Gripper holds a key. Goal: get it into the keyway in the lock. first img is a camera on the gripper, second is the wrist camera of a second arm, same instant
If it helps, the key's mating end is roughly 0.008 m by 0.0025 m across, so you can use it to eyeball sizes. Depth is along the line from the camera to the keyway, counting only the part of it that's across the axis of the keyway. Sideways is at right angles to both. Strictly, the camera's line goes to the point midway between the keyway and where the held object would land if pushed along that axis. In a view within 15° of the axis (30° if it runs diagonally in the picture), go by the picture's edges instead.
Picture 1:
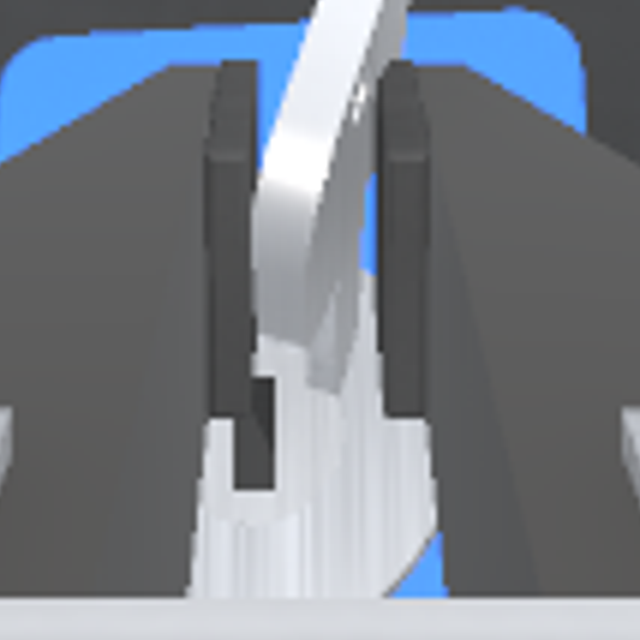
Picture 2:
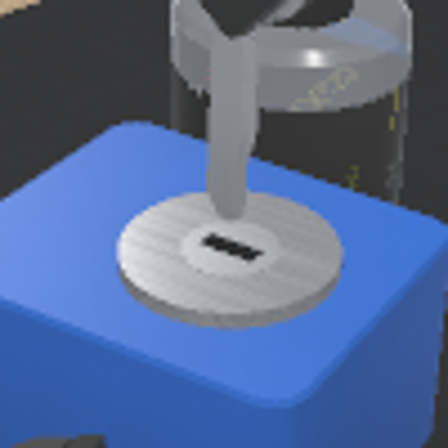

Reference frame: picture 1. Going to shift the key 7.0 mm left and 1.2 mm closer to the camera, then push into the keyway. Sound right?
Not yet. Tilt the key's top 7° left, pivoting on its tip. Turn it 17° counterclockwise, as seen from its top. Then make that move, and push it straight in.
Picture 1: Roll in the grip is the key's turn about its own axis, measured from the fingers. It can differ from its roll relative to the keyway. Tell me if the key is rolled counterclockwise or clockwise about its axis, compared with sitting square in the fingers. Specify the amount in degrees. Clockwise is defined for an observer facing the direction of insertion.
clockwise, 17°
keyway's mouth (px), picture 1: (254, 433)
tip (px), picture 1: (328, 377)
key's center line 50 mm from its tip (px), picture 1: (333, 75)
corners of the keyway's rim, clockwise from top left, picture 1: (234, 378), (275, 376), (274, 489), (232, 491)
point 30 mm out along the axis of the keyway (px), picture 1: (187, 302)
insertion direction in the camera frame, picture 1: [0.12, 0.54, 0.83]
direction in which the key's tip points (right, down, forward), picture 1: [0.00, 0.57, 0.82]
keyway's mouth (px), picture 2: (231, 247)
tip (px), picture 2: (230, 216)
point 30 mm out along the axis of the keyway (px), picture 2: (233, 55)
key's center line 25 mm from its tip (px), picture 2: (237, 51)
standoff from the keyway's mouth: 0.7 mm
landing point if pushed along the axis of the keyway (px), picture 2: (230, 220)
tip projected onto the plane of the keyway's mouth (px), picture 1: (329, 380)
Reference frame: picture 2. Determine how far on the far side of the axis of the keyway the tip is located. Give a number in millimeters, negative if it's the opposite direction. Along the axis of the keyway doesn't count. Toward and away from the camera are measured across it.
7.1
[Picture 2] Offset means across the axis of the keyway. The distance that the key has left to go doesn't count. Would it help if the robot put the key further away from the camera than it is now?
No
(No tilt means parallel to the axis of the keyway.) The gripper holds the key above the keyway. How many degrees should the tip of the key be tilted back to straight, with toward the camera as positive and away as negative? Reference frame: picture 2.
-7°
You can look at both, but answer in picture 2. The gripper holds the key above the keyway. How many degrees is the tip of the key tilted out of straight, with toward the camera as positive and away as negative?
+7°
